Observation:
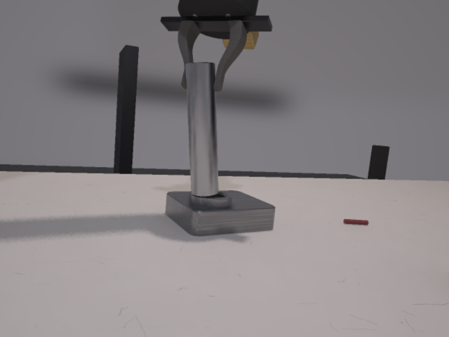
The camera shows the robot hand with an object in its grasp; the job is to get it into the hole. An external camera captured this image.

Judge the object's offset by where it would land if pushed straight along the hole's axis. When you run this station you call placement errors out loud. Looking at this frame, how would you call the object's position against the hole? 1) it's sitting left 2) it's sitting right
1
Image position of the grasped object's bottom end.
[204, 192]
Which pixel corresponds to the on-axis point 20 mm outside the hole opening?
[213, 174]
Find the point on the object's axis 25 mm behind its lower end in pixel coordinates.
[204, 167]
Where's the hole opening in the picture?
[211, 193]
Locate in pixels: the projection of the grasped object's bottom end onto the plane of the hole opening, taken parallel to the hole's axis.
[204, 194]
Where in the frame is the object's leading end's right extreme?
[218, 191]
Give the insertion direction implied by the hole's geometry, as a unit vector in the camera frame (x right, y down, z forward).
[-0.09, 0.99, 0.13]
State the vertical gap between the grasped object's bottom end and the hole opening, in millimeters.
2.9
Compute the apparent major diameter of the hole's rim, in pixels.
29
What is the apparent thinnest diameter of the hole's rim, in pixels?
6
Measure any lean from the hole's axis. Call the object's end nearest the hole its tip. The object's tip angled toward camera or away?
away
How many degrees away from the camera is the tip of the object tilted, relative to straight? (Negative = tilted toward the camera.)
5°
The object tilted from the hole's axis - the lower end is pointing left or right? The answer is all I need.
right
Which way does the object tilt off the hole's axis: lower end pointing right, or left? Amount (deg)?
7 degrees right
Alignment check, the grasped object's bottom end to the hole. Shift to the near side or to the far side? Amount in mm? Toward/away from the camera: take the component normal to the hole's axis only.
Hard to tell from this view: somewhere between 2.0 mm to the near side and 19.0 mm to the far side. I'd look again from closer, or from another side.
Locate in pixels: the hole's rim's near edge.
[211, 197]
